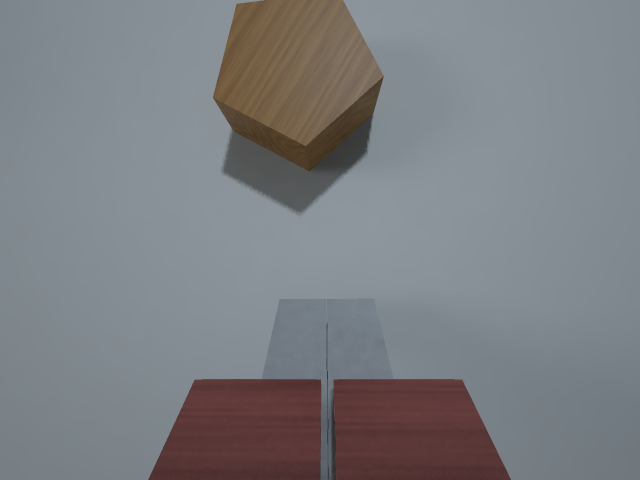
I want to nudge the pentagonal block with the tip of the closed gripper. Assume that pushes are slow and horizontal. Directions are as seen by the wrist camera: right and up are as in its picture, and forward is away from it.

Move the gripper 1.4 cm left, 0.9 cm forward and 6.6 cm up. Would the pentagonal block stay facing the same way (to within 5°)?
No
